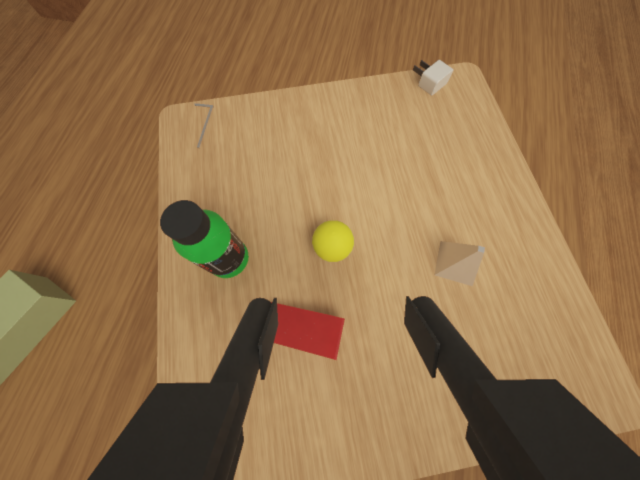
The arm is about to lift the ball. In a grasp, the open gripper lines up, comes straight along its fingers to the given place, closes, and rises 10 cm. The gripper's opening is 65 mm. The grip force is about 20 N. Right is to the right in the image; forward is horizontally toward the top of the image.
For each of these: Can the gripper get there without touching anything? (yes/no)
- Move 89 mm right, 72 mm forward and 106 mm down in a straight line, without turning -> no
